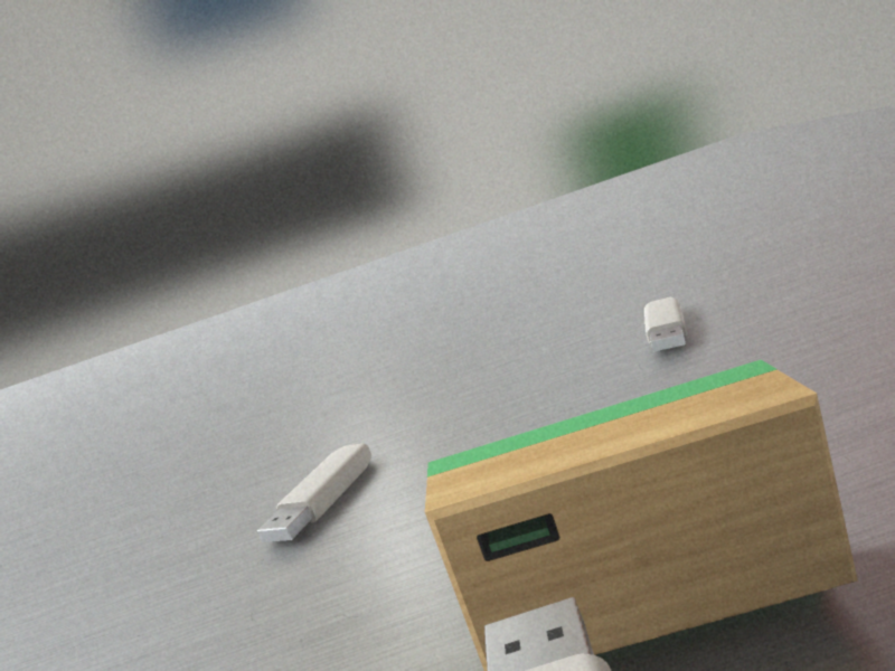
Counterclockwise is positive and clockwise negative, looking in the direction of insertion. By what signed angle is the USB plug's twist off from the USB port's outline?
+2°
